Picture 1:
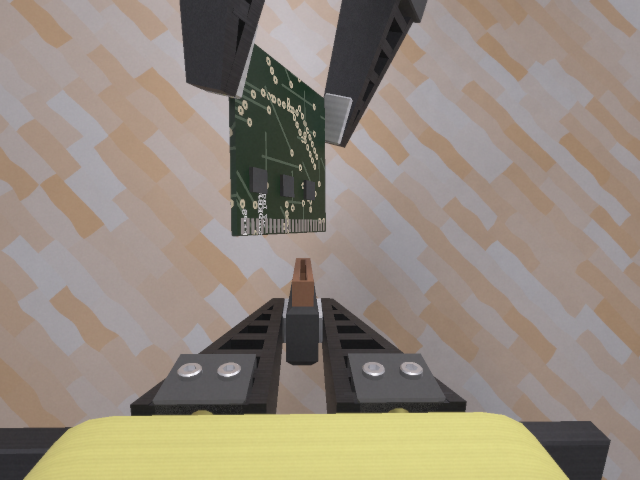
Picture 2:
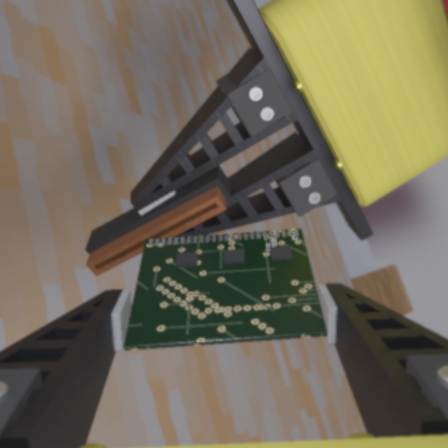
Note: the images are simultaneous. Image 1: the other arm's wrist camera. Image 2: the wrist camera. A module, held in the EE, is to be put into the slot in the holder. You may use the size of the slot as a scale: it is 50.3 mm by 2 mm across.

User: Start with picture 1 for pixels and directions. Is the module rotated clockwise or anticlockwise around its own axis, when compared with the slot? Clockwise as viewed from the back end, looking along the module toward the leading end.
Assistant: Clockwise
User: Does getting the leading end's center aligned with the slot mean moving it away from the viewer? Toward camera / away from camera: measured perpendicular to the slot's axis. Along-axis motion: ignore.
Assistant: Yes
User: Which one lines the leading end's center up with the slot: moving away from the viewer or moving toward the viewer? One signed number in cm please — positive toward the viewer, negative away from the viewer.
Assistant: -2.50
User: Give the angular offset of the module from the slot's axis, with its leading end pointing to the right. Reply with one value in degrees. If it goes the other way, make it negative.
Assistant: +1.2
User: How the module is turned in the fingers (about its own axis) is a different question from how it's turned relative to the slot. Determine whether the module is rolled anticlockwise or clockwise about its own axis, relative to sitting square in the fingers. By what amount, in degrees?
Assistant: 3.1 degrees anticlockwise
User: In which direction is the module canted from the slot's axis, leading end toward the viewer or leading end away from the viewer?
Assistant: Toward
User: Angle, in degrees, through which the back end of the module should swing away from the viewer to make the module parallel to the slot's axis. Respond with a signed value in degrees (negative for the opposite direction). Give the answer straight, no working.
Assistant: -1.9
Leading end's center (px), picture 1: (288, 233)
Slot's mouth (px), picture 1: (303, 267)
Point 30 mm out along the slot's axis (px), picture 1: (303, 180)
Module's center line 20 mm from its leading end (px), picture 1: (287, 161)
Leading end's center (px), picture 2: (223, 235)
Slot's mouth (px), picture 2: (154, 237)
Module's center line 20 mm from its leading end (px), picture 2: (224, 276)
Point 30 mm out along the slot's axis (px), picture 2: (145, 293)
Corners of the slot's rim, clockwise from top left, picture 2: (94, 266), (214, 203), (217, 207), (97, 270)
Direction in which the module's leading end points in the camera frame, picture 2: [-0.05, -0.53, 0.85]
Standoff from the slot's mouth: 1.32 cm
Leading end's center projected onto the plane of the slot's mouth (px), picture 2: (222, 214)
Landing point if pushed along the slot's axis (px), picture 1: (288, 280)
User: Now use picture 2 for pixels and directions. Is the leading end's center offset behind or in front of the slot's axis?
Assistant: In front
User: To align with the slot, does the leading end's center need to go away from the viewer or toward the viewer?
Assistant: Away
